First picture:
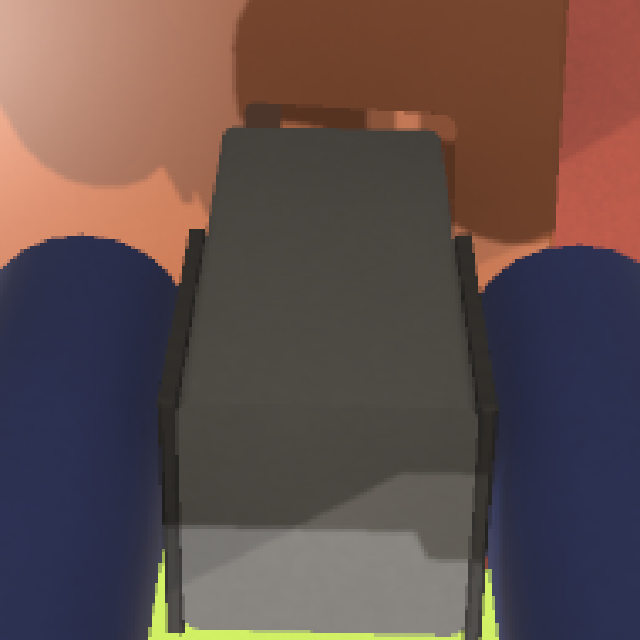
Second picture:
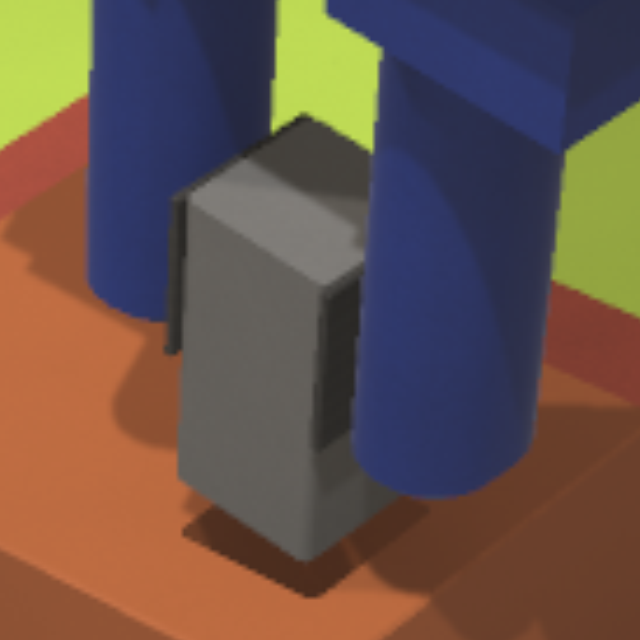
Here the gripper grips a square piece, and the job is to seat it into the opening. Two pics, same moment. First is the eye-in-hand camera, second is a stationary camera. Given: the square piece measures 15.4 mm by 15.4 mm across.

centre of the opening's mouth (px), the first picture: [348, 202]
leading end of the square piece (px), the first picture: [330, 223]
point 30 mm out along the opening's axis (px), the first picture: [272, 468]
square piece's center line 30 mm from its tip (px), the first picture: [325, 515]
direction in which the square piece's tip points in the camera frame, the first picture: [0.03, -0.40, 0.91]
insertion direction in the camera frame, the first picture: [0.18, -0.40, 0.90]
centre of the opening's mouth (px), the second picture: [305, 520]
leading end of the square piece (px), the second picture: [300, 475]
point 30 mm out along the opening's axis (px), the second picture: [283, 232]
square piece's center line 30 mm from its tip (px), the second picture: [318, 205]
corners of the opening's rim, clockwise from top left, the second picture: [176, 532], [297, 443], [434, 509], [314, 601]
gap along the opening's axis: 4.2 mm
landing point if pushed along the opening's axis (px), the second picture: [303, 514]
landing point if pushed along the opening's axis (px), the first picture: [338, 194]

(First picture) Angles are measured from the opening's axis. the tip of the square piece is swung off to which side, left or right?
left

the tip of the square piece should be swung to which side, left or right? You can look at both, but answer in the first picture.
right

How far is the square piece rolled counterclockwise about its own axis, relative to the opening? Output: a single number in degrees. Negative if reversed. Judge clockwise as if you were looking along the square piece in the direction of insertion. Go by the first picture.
-1

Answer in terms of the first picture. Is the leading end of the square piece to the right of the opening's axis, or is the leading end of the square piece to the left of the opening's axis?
left

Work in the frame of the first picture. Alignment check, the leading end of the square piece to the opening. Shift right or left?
right

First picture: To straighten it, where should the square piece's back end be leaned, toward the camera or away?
It should be leaned away from the camera.
